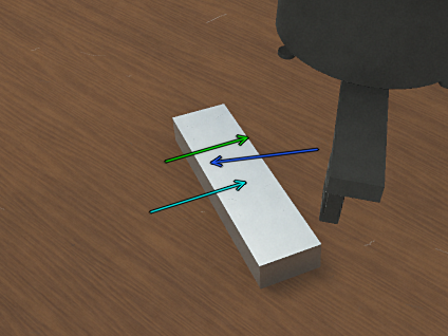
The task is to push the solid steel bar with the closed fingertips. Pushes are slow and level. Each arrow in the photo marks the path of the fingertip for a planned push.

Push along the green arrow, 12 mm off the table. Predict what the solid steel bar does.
It slides, and turns clockwise by about 30° (seen from above).

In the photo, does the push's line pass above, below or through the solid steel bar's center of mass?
Above it

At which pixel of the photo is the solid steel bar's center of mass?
(240, 186)

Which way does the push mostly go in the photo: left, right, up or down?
right
